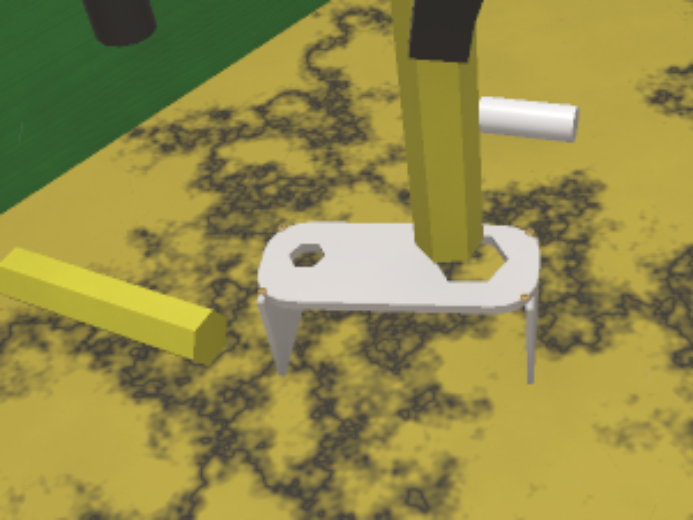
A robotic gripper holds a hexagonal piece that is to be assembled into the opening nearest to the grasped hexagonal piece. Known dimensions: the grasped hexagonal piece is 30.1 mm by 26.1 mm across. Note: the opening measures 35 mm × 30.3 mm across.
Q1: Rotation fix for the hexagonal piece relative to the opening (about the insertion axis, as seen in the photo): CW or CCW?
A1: CW

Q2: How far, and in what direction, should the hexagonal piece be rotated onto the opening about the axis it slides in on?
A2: 9 degrees clockwise

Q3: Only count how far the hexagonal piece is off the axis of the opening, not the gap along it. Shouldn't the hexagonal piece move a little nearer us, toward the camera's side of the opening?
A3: No

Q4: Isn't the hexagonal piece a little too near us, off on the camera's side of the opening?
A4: Yes

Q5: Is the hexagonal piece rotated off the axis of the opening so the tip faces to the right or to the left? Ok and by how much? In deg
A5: 1° left
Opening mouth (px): [470, 258]
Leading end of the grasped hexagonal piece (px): [449, 241]
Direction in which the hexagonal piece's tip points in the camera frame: [0.04, 0.65, 0.76]
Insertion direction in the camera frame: [0.06, 0.65, 0.76]
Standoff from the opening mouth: 16.5 mm
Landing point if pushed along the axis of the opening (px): [451, 268]
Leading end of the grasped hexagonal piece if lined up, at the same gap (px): [468, 231]
